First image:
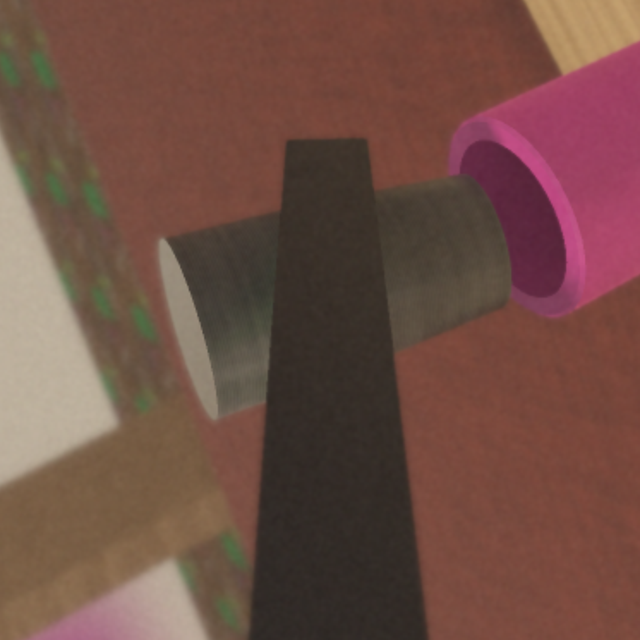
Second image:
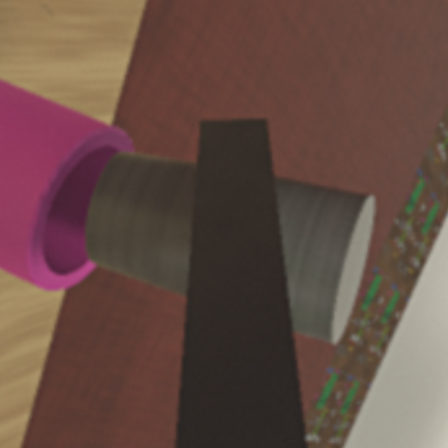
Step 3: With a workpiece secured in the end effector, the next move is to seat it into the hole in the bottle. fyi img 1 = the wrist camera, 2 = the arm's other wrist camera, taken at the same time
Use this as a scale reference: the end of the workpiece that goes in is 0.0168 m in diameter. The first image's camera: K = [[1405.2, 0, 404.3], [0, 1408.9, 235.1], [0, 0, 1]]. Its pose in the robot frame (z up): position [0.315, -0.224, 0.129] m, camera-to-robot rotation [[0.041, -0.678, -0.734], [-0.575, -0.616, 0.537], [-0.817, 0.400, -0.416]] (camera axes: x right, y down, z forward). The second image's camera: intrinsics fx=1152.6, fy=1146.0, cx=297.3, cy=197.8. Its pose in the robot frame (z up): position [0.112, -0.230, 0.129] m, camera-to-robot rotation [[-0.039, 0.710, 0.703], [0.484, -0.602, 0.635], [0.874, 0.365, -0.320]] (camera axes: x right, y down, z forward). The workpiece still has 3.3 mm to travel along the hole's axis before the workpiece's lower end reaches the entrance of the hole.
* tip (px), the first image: (479, 242)
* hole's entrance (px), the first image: (510, 219)
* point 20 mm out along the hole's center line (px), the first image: (344, 304)
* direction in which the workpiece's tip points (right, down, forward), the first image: [0.92, -0.27, 0.30]
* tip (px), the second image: (110, 207)
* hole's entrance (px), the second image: (86, 211)
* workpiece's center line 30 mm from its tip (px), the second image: (350, 268)
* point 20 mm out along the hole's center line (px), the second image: (226, 273)
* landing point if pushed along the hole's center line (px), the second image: (88, 197)
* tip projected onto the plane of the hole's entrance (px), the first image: (505, 228)
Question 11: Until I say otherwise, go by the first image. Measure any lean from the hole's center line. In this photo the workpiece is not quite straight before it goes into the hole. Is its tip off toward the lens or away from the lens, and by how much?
Toward the lens, 7°
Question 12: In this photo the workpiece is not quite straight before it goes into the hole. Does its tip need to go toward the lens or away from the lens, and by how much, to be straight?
Away from the lens, 7°
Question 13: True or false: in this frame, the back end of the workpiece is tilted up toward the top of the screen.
True
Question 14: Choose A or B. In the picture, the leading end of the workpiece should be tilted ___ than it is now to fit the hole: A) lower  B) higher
B
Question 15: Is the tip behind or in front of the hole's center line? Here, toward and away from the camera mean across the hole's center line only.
behind
